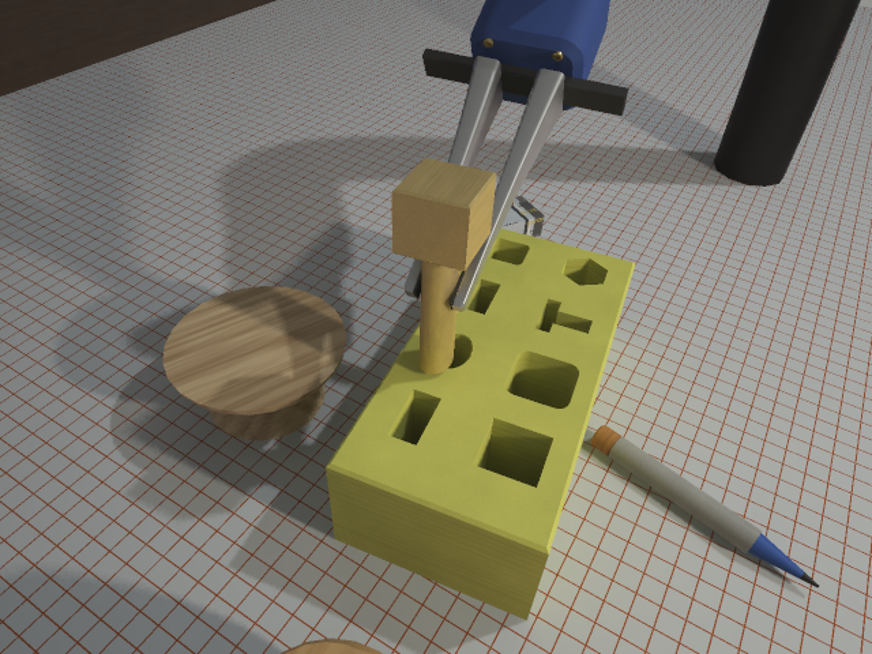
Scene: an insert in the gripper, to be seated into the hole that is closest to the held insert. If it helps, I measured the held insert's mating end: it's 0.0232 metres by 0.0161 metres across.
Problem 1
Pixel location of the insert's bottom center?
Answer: [436, 360]
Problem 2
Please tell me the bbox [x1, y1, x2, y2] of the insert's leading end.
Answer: [421, 347, 450, 374]
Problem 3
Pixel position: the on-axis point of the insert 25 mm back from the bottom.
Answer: [438, 322]
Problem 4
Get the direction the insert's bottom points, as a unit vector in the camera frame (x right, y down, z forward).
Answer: [-0.03, 0.77, 0.64]
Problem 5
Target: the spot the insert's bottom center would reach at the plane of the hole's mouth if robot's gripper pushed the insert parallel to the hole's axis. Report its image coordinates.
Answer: [436, 362]
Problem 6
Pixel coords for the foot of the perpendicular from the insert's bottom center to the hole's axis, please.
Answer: [452, 347]
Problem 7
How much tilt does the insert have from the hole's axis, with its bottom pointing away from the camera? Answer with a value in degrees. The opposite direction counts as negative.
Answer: -3
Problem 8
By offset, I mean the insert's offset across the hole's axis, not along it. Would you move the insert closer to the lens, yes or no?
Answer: No
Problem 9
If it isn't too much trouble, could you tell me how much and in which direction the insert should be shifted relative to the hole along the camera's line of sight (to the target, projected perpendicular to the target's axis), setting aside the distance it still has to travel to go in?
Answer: 10.0 mm away from the camera
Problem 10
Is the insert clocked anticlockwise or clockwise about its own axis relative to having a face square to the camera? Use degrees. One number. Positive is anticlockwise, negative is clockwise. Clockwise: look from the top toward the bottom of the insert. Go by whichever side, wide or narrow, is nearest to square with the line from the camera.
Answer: -20
